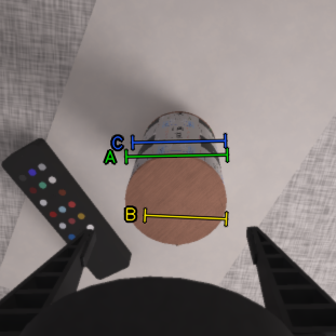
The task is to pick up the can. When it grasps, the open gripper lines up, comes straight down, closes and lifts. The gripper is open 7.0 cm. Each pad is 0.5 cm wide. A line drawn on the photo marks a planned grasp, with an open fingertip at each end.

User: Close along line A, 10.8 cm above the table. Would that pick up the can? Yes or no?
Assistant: No
